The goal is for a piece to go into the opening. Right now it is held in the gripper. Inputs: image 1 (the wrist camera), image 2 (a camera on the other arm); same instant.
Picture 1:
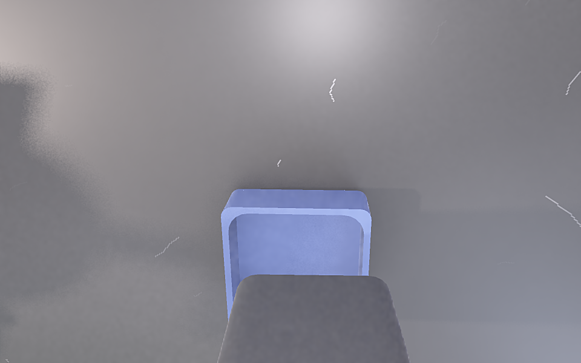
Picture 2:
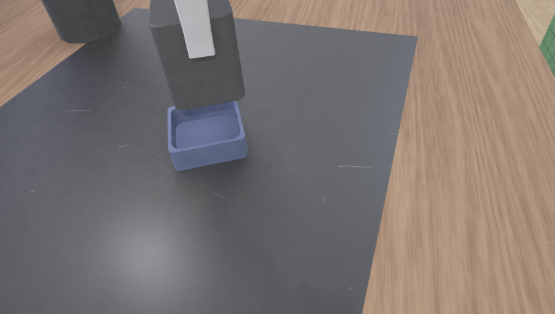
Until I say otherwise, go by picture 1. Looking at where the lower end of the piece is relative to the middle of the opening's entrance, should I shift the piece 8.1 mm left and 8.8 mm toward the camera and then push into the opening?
Yes. It's already straight, so go ahead.
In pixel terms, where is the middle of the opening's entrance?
(295, 274)
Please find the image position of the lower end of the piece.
(312, 337)
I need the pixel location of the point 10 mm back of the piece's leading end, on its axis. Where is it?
(312, 356)
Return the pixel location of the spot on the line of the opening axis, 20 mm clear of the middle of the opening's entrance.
(292, 302)
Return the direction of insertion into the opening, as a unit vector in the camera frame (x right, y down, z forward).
[0.07, -0.34, 0.94]
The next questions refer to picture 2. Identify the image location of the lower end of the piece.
(208, 86)
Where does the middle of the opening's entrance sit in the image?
(204, 122)
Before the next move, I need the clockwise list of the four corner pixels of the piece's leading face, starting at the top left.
(174, 75), (236, 65), (245, 98), (176, 111)
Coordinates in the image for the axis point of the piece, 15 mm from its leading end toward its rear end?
(204, 70)
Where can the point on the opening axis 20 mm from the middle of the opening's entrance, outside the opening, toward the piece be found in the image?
(199, 102)
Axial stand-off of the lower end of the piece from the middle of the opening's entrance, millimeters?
27.6 mm
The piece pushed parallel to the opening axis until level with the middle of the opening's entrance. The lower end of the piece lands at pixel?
(214, 114)
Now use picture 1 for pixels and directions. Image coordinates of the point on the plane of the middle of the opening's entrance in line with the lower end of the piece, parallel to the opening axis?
(314, 293)
